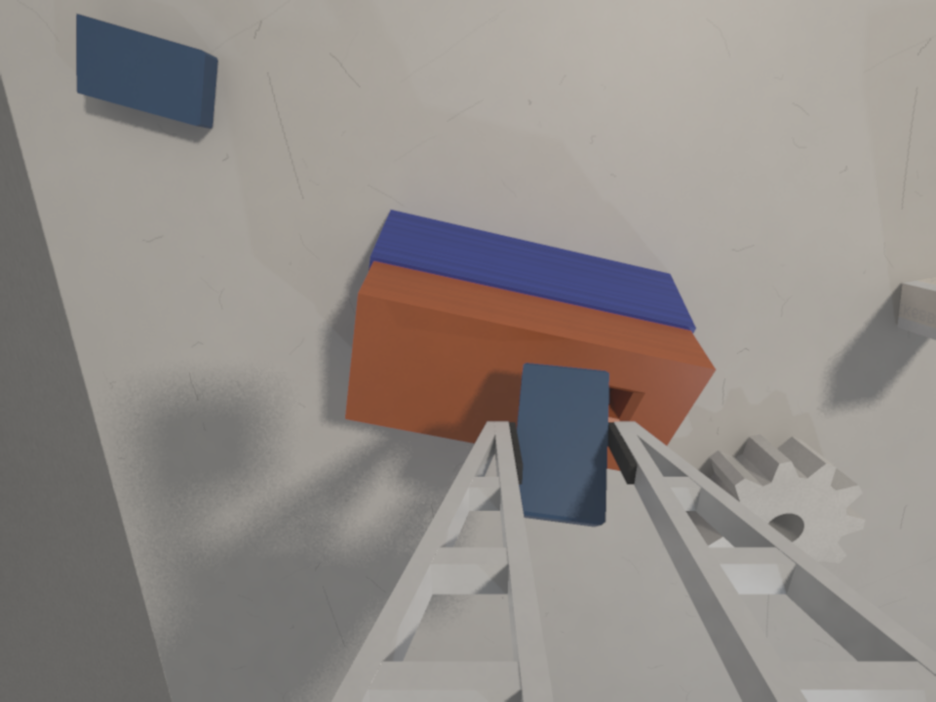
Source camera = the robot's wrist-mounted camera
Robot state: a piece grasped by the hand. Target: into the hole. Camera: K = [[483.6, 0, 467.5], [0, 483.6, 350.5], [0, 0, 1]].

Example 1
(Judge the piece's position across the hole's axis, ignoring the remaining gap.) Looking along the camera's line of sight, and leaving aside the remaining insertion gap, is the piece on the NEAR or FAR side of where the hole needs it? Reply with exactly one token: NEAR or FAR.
NEAR
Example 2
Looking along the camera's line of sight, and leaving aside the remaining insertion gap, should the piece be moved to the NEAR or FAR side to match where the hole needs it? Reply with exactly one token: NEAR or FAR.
FAR
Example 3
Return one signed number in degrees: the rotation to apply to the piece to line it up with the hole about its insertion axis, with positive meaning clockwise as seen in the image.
13
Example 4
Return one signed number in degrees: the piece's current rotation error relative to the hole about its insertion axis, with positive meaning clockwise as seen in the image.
-13
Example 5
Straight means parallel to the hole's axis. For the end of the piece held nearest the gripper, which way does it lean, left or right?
left
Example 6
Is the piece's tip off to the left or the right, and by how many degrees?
The right, 15°
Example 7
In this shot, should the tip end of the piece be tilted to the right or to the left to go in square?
It should be tilted to the left.
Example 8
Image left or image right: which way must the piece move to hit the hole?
Image right
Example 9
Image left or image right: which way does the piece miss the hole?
Image left
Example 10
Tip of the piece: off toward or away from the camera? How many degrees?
Toward, 31°
